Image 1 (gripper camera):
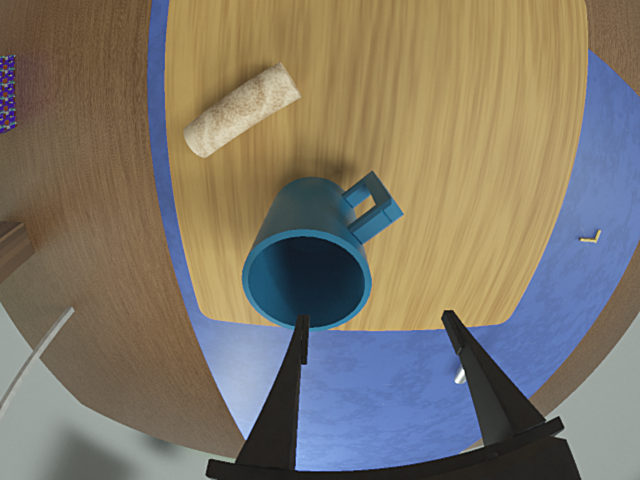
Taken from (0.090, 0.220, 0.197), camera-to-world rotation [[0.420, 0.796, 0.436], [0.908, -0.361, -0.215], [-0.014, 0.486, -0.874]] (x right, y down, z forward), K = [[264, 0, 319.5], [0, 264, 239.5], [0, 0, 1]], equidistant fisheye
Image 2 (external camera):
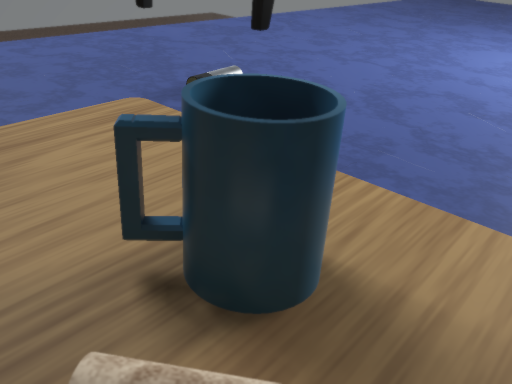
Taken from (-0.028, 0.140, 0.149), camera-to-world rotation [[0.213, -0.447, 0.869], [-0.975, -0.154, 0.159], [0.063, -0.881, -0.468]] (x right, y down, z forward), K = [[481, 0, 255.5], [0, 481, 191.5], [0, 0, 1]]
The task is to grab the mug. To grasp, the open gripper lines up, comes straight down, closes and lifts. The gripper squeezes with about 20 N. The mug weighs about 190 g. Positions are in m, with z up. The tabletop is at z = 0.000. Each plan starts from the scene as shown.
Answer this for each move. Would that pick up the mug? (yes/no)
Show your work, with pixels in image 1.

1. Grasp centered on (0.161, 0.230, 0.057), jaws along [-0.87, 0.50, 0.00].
Open fingertips: (378, 256) and (397, 162)
Their height above the table: 0.057 m
Way in: clear.
The fingers overlap it by 0.021 m from their tips.
They only catch its edge, so the first finger pushes it aside.
Answer: no

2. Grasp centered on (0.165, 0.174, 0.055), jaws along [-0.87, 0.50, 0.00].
Open fingertips: (303, 288) and (309, 206)
Their height above the table: 0.055 m
Way in: a finger hits the mug at (295, 326).
Answer: no
